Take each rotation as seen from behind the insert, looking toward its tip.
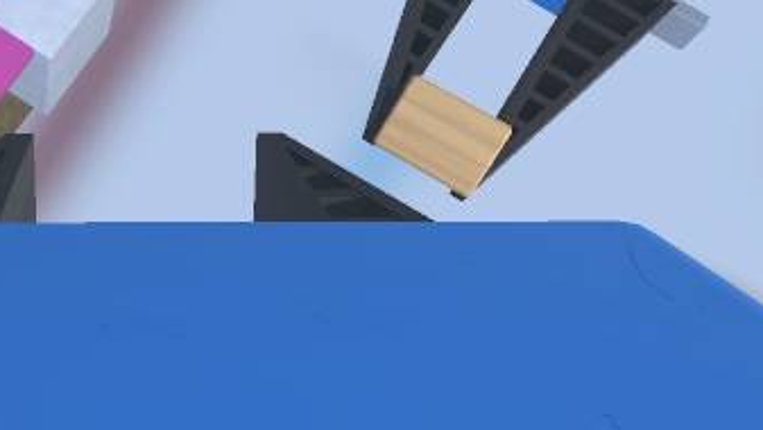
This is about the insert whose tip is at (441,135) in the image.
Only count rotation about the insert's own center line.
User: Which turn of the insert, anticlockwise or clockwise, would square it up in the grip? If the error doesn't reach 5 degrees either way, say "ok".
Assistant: ok

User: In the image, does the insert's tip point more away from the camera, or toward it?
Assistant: toward
